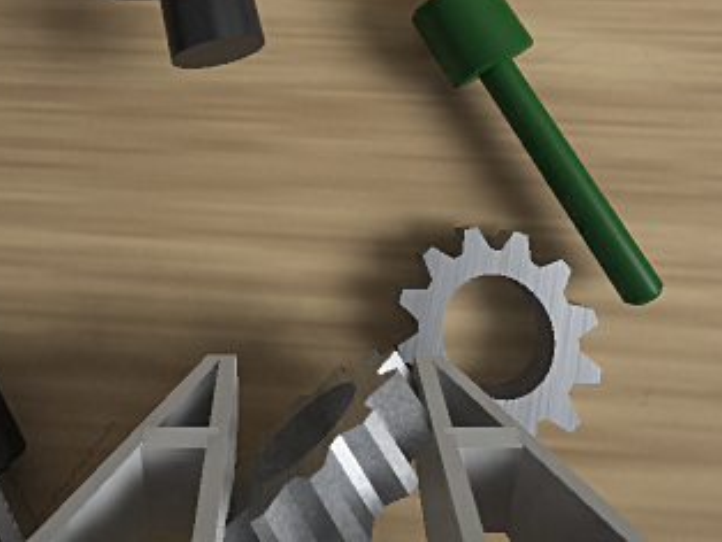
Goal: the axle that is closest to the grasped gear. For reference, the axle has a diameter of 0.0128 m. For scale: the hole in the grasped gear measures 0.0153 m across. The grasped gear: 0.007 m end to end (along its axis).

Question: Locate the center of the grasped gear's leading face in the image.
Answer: (304, 429)
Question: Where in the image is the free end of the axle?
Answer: (219, 53)
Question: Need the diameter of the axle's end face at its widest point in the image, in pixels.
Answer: 96
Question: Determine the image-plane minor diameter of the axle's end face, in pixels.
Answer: 26
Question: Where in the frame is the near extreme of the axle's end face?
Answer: (216, 39)
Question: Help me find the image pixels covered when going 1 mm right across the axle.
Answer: 7.5
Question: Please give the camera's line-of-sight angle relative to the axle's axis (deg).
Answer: 74
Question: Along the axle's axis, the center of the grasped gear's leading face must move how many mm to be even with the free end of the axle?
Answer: 45.7 mm
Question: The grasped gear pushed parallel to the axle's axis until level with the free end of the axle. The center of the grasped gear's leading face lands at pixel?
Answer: (224, 62)
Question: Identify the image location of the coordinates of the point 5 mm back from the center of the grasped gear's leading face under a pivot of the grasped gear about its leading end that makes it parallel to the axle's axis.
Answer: (315, 479)
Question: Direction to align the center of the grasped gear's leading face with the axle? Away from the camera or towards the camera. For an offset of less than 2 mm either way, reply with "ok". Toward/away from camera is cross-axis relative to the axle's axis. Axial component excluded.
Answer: Towards
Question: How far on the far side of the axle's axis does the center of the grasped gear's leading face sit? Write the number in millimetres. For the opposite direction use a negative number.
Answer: 5.5
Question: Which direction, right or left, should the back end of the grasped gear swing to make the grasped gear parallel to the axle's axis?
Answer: Left
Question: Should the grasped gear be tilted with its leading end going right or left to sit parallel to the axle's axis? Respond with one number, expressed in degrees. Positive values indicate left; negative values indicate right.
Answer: -21
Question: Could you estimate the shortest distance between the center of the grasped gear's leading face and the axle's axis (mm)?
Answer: 5.5
